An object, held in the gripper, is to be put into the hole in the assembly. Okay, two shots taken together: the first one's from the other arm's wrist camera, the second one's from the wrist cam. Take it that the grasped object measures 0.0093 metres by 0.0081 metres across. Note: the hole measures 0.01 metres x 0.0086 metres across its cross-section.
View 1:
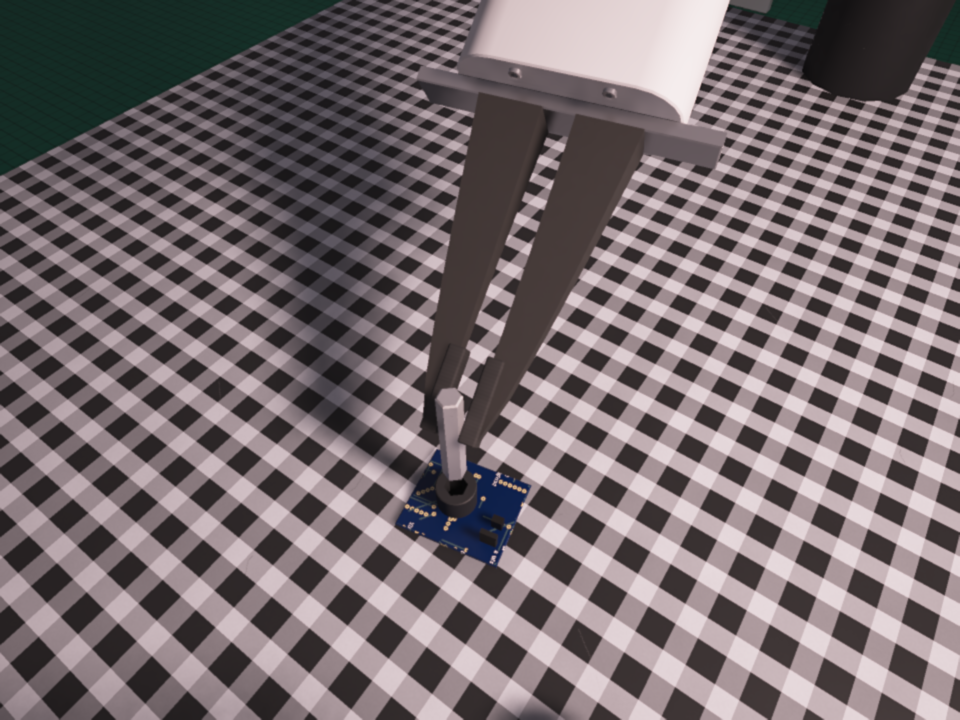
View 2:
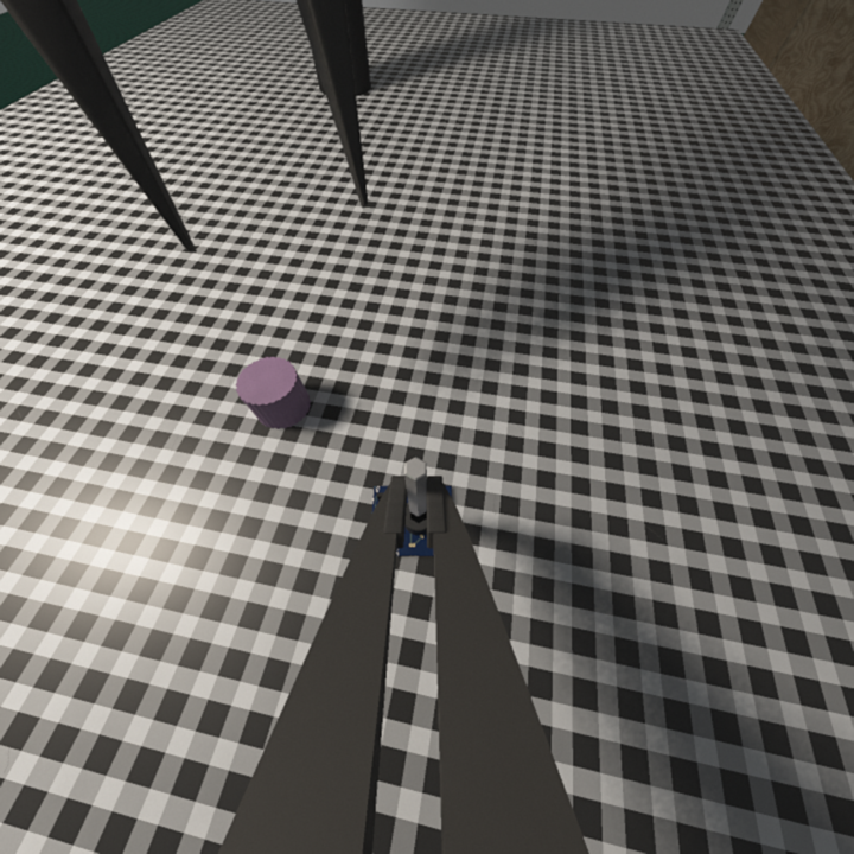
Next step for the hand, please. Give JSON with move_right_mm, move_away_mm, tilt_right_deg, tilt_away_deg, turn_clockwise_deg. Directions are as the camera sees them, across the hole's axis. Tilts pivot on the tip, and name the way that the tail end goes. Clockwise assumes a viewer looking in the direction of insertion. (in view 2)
{"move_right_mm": -0.1, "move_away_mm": -0.2, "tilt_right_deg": 0, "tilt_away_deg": 0, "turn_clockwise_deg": 0}
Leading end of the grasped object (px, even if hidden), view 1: [454, 471]
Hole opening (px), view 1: [455, 485]
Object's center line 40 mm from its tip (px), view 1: [450, 414]
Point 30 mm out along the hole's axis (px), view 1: [453, 447]
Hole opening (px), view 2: [418, 514]
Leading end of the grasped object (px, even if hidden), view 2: [418, 507]
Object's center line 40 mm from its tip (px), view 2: [416, 477]
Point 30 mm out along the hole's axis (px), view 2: [417, 496]
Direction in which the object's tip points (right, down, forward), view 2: [0.00, 0.49, 0.87]
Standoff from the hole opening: 11.9 mm
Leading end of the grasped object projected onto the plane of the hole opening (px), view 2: [418, 513]
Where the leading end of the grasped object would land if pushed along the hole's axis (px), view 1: [455, 485]
